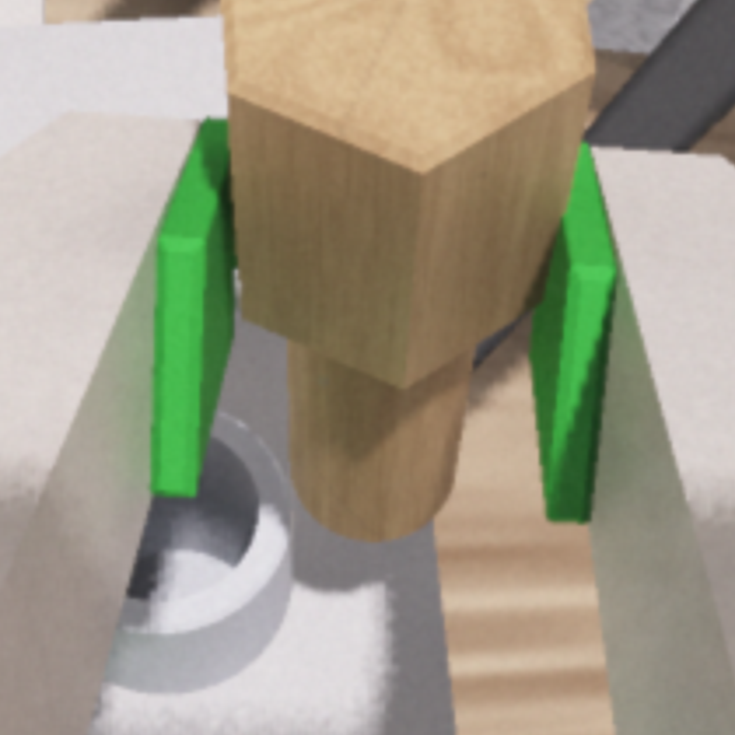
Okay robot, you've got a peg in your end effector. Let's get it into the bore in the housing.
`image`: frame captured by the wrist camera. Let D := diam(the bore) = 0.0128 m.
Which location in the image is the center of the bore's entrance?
(161, 511)
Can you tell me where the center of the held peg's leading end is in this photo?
(373, 463)
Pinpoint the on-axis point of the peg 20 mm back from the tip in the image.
(382, 316)
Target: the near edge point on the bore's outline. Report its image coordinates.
(161, 601)
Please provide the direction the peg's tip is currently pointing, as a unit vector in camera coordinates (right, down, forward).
[-0.04, 0.44, 0.90]
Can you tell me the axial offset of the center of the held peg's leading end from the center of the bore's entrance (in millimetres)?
10.4
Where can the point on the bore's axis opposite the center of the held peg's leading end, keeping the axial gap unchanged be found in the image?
(152, 436)
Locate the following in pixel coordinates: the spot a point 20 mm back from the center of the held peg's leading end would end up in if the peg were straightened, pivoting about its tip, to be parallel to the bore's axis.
(385, 292)
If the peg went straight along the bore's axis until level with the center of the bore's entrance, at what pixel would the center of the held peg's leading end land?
(368, 536)
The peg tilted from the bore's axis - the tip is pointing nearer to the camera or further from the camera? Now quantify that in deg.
4° further
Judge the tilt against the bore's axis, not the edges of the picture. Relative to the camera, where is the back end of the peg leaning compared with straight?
Toward the camera
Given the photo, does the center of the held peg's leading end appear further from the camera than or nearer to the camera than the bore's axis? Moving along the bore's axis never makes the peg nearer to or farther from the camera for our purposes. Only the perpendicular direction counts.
Nearer
